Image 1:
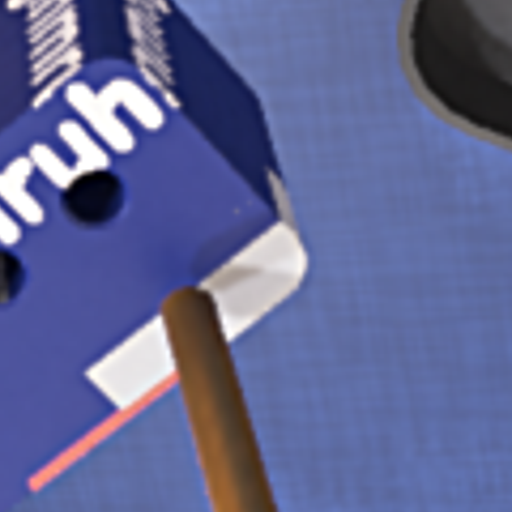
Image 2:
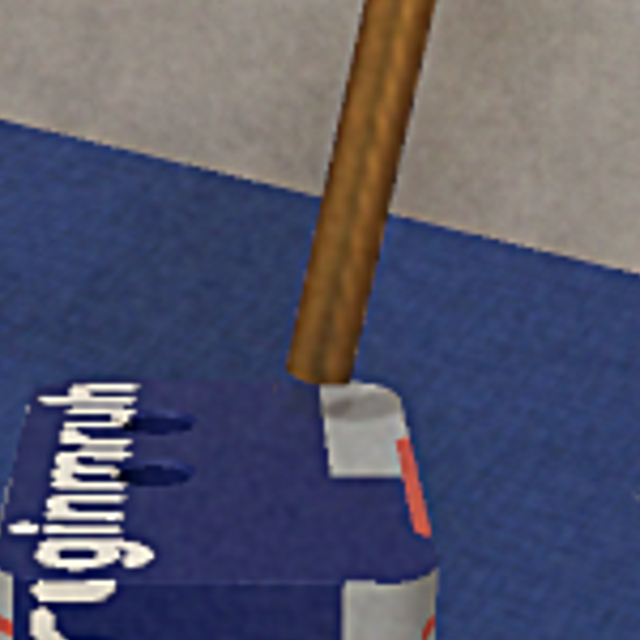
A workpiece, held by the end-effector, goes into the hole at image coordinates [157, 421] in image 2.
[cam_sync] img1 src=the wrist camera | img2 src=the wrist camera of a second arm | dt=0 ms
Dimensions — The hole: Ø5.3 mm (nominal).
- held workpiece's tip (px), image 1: (188, 309)
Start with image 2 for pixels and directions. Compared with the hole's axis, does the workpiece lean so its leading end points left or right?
left
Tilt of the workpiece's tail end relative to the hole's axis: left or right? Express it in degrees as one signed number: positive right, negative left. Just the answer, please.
10
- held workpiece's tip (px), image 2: (318, 373)
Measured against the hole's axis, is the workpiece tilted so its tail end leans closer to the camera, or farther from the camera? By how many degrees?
closer, 2 degrees
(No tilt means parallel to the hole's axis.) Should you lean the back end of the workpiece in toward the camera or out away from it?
away
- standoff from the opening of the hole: 0.0038 m
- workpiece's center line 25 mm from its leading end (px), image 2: (390, 45)
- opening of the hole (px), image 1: (95, 198)
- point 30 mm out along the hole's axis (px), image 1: (116, 365)
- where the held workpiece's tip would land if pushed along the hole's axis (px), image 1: (184, 289)
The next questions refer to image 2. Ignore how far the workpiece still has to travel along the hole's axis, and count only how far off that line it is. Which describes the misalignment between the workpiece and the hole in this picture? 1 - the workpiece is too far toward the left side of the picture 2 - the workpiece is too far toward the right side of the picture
2
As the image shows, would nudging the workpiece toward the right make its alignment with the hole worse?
Yes
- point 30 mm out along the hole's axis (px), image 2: (158, 19)
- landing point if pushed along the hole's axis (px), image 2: (316, 422)
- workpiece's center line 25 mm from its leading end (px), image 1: (241, 496)
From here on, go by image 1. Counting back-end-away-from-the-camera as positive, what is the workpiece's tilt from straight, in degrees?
10 degrees
